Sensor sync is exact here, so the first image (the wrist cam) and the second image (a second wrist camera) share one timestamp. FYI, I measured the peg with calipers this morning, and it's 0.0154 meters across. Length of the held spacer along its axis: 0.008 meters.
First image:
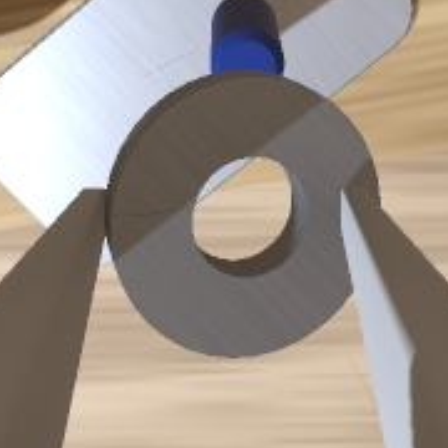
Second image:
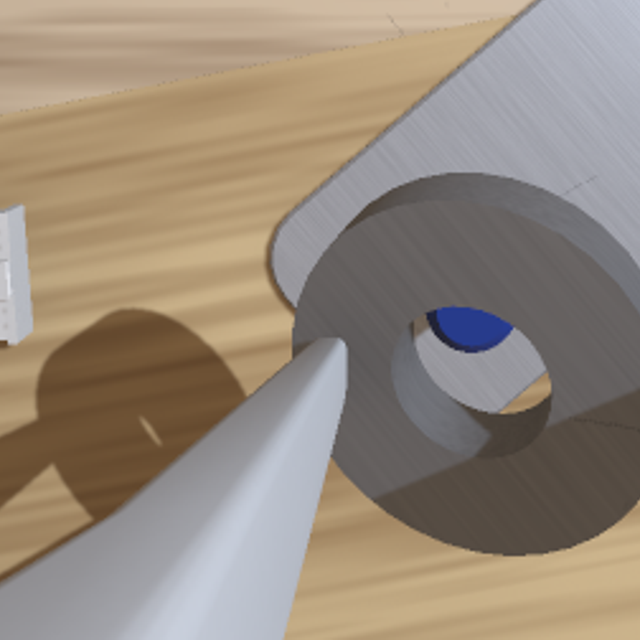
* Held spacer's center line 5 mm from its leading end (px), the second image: (476, 368)

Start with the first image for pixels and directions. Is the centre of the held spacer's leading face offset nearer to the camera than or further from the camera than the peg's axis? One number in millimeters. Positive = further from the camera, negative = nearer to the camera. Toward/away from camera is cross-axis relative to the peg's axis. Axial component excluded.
10.5

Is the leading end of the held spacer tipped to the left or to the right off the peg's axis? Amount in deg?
Left, 16°

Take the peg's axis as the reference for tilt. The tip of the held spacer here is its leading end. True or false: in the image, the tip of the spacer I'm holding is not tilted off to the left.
False

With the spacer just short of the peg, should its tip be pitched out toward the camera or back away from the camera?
Out toward the camera

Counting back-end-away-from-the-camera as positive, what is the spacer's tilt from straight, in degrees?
-10 degrees
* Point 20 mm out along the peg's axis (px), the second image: (469, 368)
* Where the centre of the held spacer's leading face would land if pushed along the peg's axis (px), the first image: (234, 116)
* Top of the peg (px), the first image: (247, 67)
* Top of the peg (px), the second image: (471, 311)
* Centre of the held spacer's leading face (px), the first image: (237, 202)
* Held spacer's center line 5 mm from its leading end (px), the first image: (246, 212)
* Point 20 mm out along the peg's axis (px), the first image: (250, 105)
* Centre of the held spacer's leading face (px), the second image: (487, 343)
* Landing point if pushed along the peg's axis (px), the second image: (487, 245)
